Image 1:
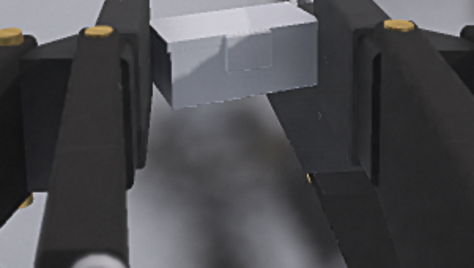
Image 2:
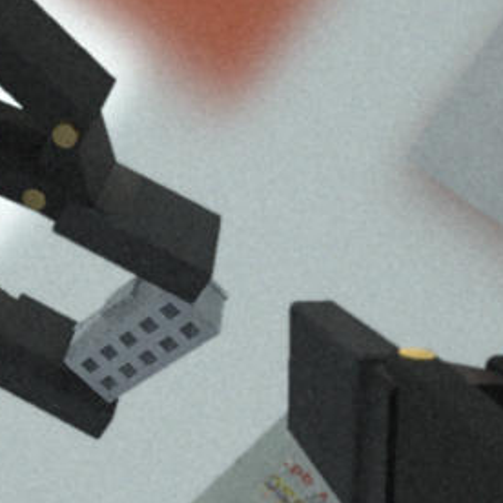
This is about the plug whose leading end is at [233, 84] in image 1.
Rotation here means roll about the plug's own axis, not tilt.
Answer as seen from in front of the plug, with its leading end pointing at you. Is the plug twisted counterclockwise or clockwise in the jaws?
Clockwise
